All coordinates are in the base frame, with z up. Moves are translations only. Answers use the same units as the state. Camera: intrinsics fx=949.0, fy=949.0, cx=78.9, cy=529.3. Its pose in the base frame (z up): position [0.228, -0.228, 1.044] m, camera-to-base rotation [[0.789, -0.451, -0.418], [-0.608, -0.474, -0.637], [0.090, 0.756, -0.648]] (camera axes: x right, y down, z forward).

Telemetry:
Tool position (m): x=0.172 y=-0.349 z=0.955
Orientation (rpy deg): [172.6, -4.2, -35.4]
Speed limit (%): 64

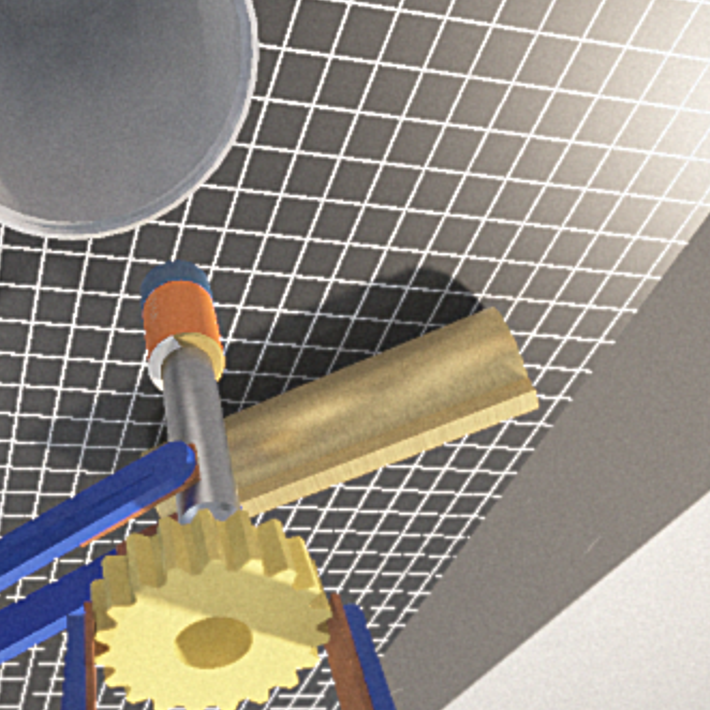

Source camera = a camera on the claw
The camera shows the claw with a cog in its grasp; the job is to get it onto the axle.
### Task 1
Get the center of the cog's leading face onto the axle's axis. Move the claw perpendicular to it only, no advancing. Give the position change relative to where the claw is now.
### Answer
x=0.000 y=-0.008 z=0.001

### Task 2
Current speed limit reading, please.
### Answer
64%
